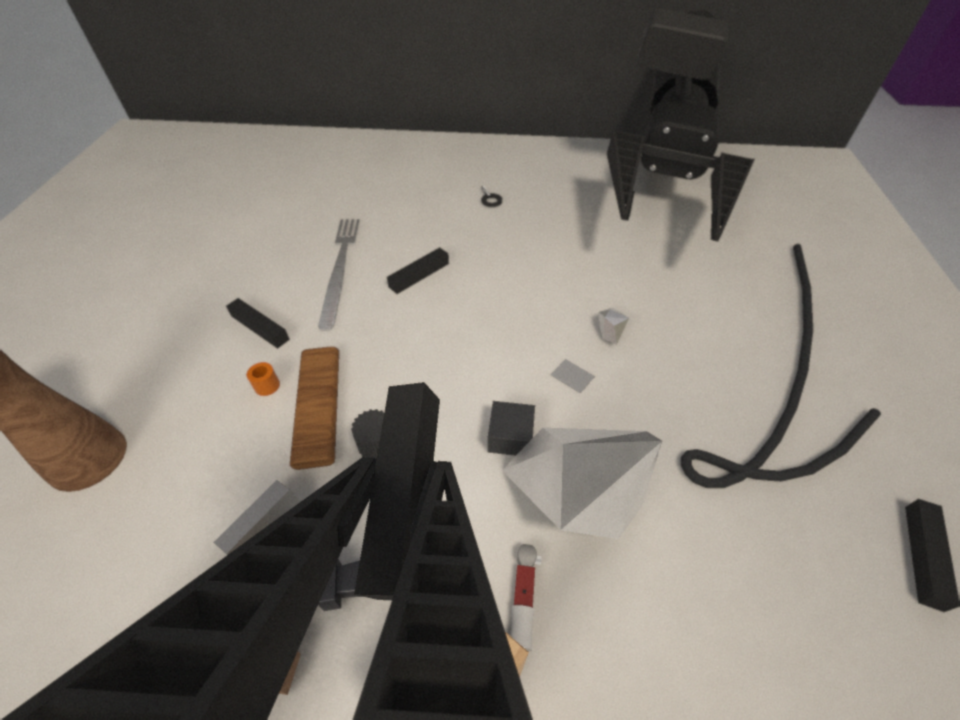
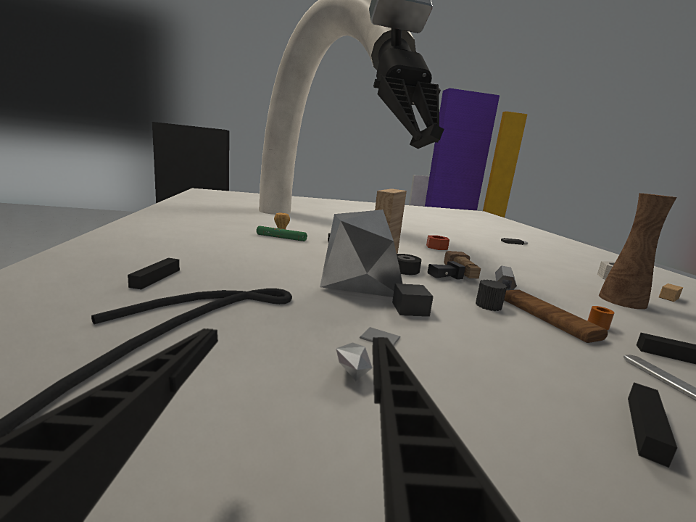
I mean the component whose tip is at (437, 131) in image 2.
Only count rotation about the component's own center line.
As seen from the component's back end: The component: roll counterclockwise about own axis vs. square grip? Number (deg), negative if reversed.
18.6

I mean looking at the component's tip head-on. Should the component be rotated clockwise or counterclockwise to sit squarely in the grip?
Counterclockwise

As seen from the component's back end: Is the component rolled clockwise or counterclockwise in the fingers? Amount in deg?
Counterclockwise, 18.6°
